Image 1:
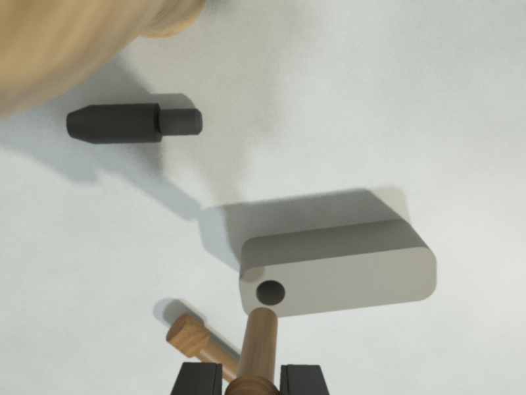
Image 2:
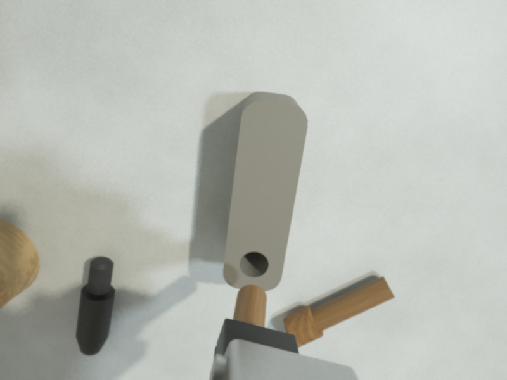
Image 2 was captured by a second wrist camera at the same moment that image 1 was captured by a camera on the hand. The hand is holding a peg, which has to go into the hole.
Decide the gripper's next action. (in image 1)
Tilt the peg's tail end 4 degrees right and 4 degrees away from the camera, pivoting on its tip. Shift the peg 2.6 mm right. Then guide it straight in.

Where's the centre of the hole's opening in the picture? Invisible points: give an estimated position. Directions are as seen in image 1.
(270, 293)

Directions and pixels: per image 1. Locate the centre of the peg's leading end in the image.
(262, 320)

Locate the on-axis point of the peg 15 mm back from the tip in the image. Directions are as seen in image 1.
(258, 351)

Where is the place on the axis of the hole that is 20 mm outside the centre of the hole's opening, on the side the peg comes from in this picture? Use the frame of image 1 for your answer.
(271, 330)

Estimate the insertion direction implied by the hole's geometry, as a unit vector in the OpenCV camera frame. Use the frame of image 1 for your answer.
[0.00, -0.34, 0.94]

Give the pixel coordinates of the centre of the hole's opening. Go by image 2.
(254, 264)

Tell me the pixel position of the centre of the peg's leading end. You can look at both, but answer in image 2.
(251, 297)

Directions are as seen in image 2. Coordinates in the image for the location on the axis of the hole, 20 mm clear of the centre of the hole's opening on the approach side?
(254, 299)

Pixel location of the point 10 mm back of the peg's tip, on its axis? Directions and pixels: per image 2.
(249, 319)

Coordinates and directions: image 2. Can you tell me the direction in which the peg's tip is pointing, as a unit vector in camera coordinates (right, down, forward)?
[0.08, -0.39, 0.92]

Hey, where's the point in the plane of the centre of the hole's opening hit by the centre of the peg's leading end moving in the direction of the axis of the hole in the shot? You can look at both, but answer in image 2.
(251, 271)

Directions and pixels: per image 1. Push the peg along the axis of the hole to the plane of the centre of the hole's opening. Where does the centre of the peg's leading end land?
(262, 292)
